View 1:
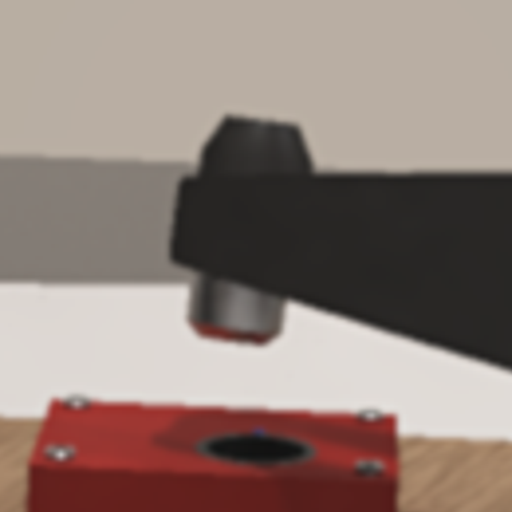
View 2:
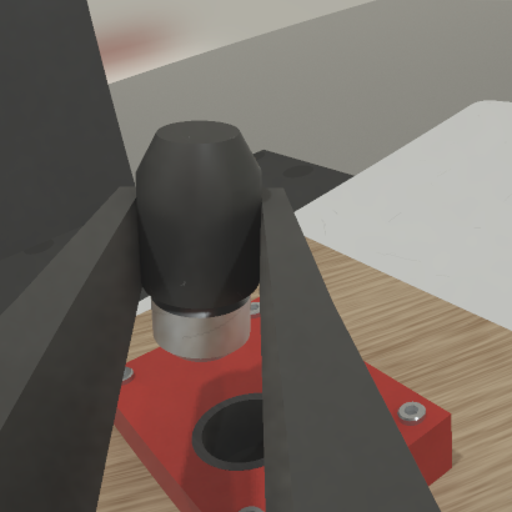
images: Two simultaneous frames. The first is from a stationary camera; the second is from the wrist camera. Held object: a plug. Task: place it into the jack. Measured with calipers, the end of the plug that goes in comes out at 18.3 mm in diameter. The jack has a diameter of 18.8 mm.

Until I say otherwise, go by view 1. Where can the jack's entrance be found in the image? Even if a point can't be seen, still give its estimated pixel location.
(256, 449)

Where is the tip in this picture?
(232, 341)

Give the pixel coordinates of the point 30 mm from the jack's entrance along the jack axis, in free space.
(262, 292)

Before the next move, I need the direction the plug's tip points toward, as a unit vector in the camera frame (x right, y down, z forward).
[-0.14, 0.99, 0.00]

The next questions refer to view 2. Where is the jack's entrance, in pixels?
(247, 429)

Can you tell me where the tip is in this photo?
(201, 342)

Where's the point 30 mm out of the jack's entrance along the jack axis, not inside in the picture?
(215, 309)

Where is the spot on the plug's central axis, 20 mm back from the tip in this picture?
(199, 248)

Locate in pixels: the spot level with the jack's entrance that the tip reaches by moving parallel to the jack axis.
(224, 422)

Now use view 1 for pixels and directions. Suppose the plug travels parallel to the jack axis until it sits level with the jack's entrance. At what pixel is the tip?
(227, 451)

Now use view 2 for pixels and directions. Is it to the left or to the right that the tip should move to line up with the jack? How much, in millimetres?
4.0 mm right

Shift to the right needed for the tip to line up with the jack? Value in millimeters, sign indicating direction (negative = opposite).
4.0

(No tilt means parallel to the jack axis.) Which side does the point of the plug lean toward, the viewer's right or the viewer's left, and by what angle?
The viewer's left, 11.9°

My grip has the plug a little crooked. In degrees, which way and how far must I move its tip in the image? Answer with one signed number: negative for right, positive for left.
-11.9°

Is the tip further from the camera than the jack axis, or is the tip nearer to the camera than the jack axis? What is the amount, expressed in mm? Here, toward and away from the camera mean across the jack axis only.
4.0 mm further

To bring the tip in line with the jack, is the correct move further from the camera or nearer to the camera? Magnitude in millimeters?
4.0 mm nearer

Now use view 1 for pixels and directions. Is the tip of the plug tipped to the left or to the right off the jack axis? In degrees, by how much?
5.4° left
